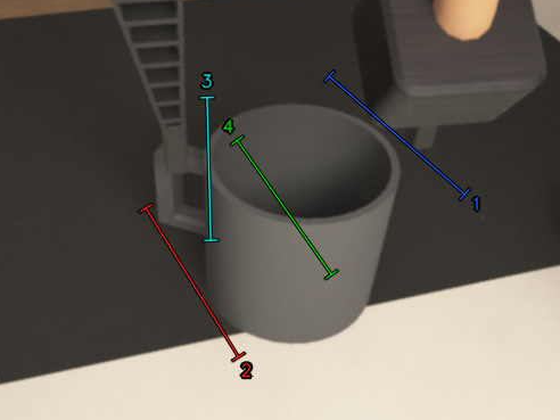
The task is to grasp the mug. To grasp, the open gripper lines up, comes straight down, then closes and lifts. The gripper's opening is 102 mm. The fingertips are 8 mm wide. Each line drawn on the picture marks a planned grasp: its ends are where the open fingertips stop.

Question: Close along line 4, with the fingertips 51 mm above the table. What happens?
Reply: It's held firmly, and lifts cleanly.
